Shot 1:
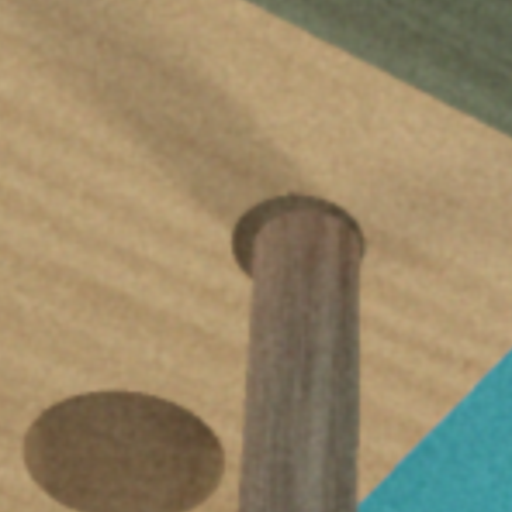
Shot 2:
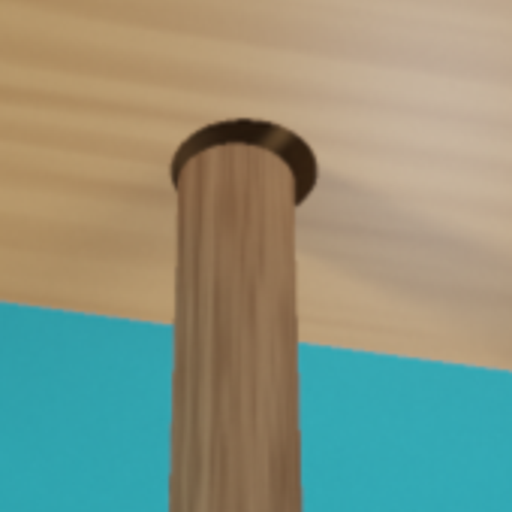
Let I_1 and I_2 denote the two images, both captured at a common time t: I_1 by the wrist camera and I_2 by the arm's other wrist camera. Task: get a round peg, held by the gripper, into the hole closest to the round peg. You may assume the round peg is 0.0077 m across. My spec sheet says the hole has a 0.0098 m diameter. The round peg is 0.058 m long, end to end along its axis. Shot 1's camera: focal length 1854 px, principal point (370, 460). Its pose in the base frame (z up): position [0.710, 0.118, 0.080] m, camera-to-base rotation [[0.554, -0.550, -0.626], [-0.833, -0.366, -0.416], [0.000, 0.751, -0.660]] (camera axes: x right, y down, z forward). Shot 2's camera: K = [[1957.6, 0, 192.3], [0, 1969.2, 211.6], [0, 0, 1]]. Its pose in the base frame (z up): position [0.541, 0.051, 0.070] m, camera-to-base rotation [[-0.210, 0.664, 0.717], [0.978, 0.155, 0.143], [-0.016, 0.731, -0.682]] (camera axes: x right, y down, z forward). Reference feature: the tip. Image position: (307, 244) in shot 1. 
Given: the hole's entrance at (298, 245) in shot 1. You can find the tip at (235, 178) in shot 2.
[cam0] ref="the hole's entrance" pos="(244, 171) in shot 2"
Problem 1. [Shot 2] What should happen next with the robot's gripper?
It's lined up and straight, so guide it straight in.
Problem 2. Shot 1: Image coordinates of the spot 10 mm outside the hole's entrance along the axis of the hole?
(294, 342)
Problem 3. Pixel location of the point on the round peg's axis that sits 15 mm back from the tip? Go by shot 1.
(302, 393)
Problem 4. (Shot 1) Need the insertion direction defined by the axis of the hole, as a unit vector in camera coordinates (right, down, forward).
[0.00, -0.75, 0.66]
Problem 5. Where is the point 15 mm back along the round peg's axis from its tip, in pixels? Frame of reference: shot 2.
(235, 356)
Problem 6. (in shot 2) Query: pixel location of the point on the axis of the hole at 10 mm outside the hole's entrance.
(244, 286)
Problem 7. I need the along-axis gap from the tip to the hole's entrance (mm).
0
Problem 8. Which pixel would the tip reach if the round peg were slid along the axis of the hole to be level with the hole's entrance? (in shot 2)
(235, 176)
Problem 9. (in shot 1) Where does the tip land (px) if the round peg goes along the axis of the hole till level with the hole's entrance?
(307, 243)
